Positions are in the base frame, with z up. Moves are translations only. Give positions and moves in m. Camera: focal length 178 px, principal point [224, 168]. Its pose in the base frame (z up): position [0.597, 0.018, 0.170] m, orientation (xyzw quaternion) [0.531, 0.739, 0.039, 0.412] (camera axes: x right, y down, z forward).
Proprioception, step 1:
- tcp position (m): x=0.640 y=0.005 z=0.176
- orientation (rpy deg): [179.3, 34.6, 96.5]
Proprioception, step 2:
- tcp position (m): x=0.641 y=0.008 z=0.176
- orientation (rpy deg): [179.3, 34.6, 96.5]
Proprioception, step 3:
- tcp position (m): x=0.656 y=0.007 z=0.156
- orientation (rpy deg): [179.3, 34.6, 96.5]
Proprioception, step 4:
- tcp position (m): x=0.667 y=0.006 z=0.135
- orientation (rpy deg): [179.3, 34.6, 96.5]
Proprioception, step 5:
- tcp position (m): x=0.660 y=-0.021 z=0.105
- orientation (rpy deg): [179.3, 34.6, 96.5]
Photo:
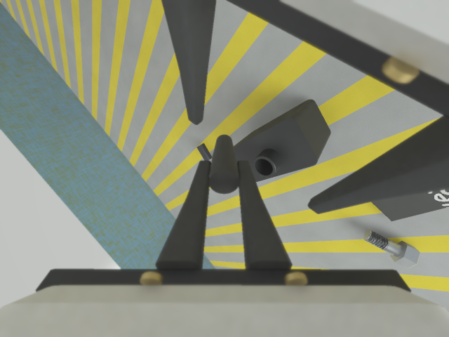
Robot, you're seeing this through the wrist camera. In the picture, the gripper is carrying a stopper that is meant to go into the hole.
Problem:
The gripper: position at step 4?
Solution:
x=0.667 y=0.006 z=0.135

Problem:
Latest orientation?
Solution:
[179.3, 34.6, 96.5]
